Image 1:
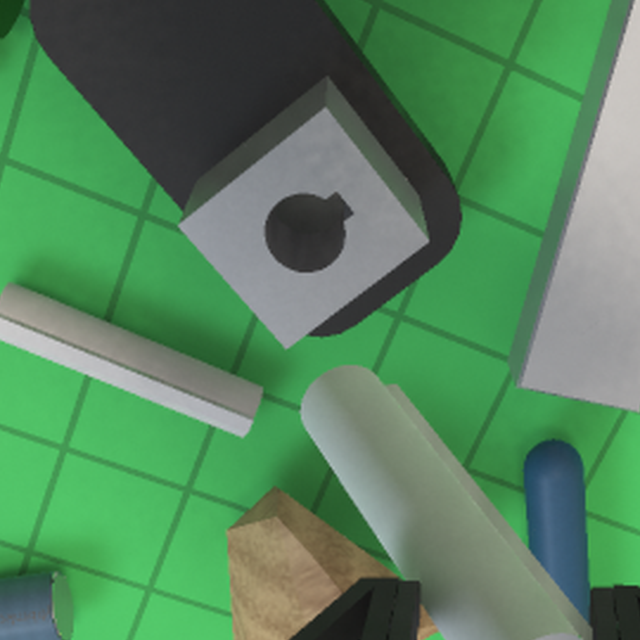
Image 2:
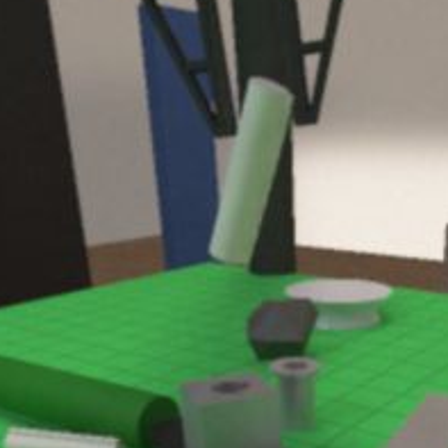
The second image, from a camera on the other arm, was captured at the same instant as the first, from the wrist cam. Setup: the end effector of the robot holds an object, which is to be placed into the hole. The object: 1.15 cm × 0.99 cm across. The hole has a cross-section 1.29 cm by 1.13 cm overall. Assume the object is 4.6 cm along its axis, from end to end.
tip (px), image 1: [342, 403]
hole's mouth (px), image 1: [305, 233]
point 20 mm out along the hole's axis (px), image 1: [301, 276]
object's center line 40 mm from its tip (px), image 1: [505, 630]
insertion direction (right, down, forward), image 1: [-0.10, -0.46, 0.88]
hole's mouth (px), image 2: [228, 387]
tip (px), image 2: [226, 254]
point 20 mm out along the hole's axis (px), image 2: [224, 327]
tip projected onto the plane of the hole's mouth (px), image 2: [236, 396]
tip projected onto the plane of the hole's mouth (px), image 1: [341, 284]

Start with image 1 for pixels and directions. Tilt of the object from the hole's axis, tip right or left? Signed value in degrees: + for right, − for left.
-21

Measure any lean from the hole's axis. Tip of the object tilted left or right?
Left

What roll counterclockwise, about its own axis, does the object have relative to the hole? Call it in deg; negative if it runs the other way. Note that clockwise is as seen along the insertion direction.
-37

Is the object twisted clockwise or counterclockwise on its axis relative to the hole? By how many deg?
clockwise, 37°

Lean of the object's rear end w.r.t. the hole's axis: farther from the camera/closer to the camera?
farther

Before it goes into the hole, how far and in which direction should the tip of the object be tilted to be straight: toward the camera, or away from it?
9° away from the camera

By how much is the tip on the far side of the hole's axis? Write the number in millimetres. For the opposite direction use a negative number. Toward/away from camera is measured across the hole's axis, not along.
7.0

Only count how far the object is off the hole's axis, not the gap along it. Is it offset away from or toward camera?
Away
